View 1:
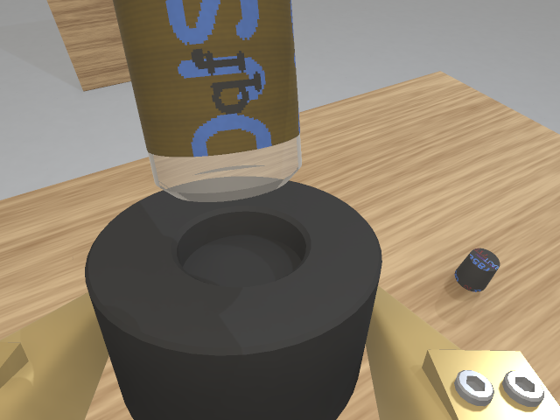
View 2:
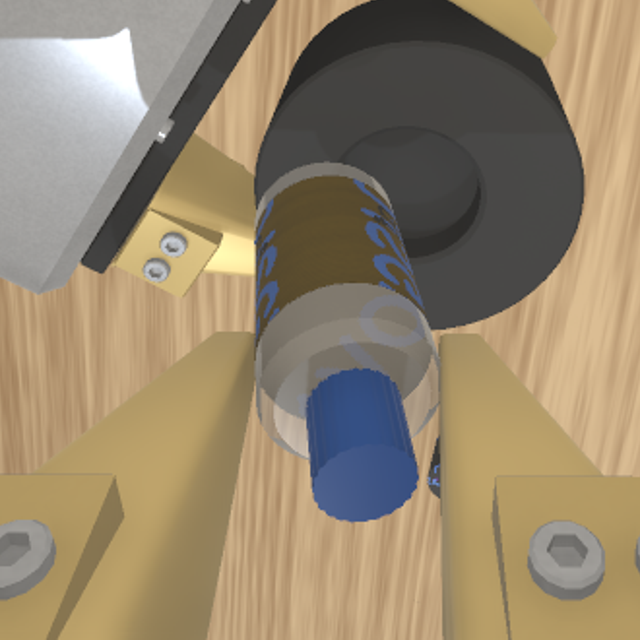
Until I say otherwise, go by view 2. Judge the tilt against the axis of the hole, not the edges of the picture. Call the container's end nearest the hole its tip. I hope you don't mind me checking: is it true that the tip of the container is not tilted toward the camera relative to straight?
Yes
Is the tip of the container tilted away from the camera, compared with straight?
Yes
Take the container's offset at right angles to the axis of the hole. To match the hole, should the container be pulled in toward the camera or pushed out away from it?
Pushed out
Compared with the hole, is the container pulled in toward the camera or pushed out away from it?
Pulled in
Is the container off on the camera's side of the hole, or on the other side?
the camera's side
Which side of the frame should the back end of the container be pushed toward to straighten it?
Left
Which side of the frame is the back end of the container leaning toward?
Right
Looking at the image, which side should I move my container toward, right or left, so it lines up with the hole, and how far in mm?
Right, 14.8 mm
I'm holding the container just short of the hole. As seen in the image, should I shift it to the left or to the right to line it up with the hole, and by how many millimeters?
To the right, 14.8 mm
